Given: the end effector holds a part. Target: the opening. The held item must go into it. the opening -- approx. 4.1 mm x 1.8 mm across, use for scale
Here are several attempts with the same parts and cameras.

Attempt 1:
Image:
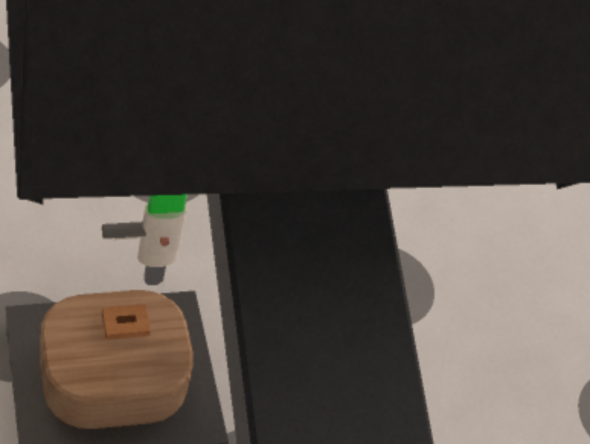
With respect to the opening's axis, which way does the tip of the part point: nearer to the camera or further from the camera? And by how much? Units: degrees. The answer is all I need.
3 deg further
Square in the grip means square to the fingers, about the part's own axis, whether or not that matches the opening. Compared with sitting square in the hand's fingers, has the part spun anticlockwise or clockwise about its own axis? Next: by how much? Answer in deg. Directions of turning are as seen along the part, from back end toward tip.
1 deg anticlockwise
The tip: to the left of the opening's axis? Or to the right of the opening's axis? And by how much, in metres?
0.004 m right
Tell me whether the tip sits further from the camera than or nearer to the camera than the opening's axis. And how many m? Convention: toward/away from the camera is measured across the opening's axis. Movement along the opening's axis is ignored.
0.001 m further

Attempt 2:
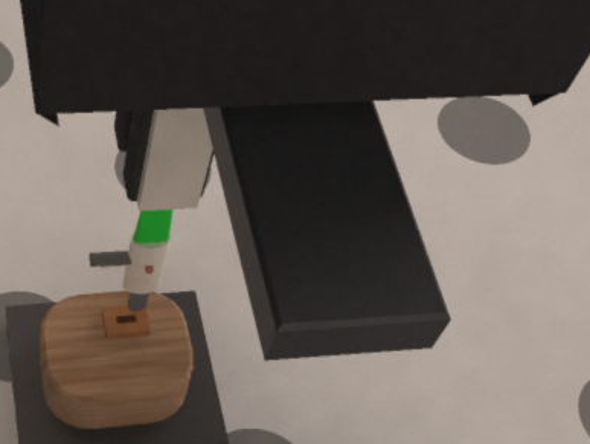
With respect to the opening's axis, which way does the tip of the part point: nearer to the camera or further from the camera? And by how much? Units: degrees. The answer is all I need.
1 deg further
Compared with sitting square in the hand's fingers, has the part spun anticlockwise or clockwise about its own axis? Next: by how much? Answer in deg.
0 deg
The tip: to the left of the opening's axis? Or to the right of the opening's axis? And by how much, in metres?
0.002 m right
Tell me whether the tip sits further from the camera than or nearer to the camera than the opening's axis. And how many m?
0.002 m further

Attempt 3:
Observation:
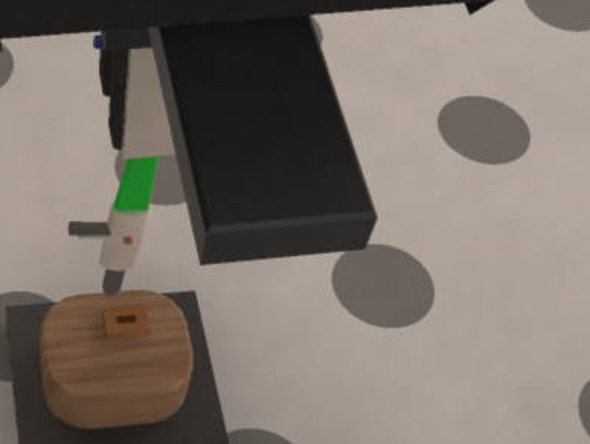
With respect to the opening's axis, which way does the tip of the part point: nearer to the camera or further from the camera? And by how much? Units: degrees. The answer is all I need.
7 deg nearer
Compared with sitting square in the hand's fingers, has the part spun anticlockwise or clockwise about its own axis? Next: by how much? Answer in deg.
1 deg clockwise
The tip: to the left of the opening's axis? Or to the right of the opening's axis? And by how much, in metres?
0.004 m left
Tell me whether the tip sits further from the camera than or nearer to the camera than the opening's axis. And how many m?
0.004 m further

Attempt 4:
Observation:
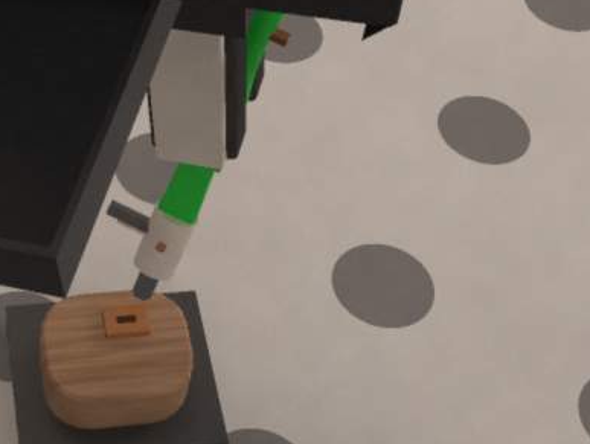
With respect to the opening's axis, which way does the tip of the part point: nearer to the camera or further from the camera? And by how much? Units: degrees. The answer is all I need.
2 deg nearer
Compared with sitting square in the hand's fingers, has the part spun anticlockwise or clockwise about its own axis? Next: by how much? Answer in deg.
7 deg clockwise
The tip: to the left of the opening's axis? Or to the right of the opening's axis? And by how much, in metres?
0.002 m right
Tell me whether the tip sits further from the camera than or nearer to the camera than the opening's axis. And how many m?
0.009 m nearer

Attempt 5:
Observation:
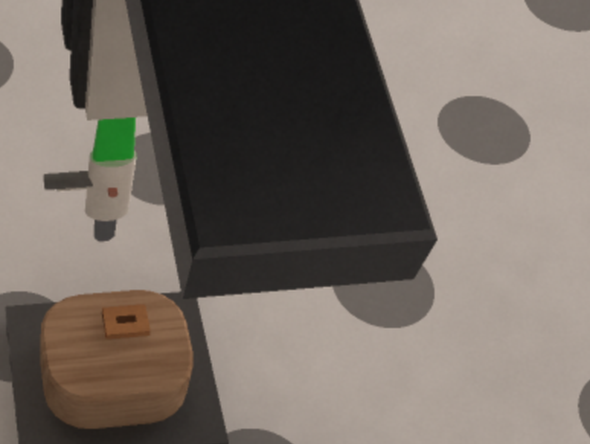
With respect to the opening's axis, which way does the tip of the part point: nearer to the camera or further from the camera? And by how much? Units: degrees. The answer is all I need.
4 deg further
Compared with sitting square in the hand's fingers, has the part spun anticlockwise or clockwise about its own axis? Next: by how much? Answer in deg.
0 deg
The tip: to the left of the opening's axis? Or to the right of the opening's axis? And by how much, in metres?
0.006 m left
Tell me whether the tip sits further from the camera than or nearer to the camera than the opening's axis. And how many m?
0.004 m nearer

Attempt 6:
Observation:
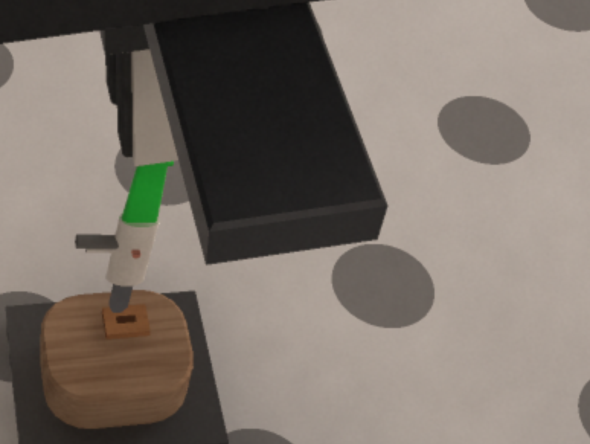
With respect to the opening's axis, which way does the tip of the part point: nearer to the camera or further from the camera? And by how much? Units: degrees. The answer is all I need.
11 deg nearer
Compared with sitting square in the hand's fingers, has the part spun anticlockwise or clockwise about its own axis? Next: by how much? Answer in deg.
2 deg clockwise
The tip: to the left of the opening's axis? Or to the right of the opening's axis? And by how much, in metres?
0.002 m left
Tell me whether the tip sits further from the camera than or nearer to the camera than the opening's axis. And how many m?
0.002 m nearer

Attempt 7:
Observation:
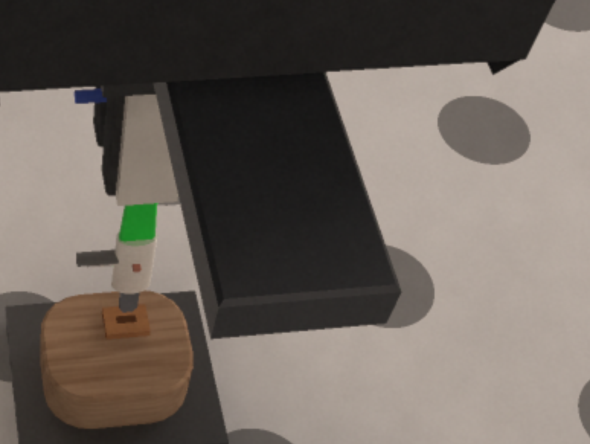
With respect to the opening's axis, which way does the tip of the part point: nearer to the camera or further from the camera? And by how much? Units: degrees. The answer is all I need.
0 deg
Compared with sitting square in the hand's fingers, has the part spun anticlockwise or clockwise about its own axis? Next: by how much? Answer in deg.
0 deg
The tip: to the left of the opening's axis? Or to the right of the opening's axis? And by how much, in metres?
0.000 m
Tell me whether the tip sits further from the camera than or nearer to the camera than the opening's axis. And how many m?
0.000 m

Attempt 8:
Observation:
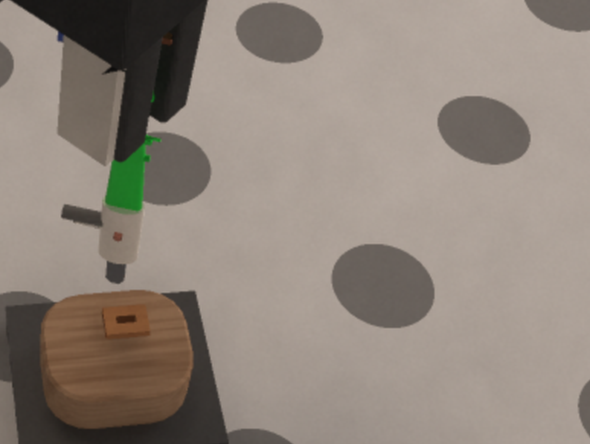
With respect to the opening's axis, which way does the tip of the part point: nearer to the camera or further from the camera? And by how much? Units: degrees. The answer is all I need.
1 deg further
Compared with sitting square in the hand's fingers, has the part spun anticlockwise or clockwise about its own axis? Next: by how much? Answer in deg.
26 deg anticlockwise
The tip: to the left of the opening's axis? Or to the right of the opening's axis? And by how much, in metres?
0.003 m left
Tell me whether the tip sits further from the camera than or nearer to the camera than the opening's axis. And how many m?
0.001 m further
